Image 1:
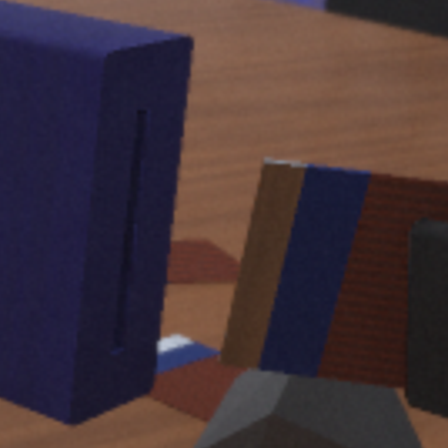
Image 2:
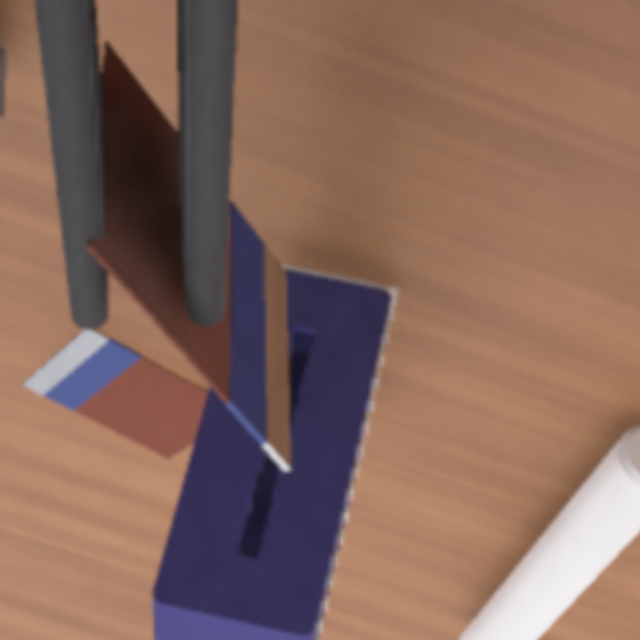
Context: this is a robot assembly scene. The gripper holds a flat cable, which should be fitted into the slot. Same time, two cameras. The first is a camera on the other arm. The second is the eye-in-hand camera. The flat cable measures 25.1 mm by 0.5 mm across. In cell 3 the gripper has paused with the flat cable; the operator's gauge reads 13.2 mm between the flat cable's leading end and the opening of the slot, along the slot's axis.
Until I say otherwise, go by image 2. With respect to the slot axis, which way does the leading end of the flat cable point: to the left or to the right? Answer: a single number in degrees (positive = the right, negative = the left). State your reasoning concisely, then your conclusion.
Leading end at (285, 366)
20 mm back along its center line: (165, 220)
If it were straight, that would be at (301, 228)
The difference has a component of 138.7 px to the left
At about 12.29 px/mm, that's 138.7 / 12.29 = 11.3 mm
Its rear end leans asin(11.3 / 20) = 34° that way, so its leading end points to the right
Answer: 34
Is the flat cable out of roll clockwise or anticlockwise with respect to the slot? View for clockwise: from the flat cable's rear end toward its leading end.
Anticlockwise
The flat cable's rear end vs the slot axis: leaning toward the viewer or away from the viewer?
Away
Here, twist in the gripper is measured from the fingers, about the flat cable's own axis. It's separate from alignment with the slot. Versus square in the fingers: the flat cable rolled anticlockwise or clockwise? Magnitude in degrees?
Clockwise, 4 deg
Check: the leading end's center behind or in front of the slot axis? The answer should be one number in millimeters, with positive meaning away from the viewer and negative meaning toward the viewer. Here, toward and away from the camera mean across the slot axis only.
0.1
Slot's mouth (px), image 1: (130, 233)
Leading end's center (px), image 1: (240, 266)
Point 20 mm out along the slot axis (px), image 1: (301, 283)
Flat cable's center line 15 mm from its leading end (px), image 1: (393, 285)
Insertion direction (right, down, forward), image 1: [-0.71, -0.27, 0.66]
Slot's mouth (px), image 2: (277, 438)
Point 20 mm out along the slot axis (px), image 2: (290, 324)
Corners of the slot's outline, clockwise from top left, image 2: (296, 328), (313, 332), (256, 556), (238, 552)
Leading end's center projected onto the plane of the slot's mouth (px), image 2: (277, 438)
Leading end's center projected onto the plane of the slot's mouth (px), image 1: (130, 234)
